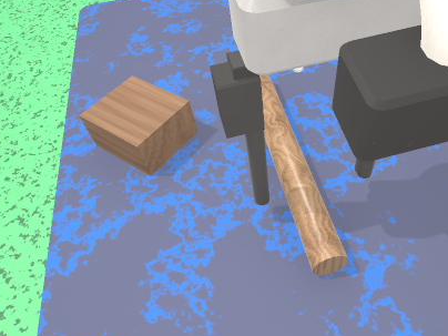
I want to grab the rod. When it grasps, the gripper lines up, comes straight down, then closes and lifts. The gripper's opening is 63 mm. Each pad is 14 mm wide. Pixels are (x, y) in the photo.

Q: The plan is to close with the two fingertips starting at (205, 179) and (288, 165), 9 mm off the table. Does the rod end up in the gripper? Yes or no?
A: No
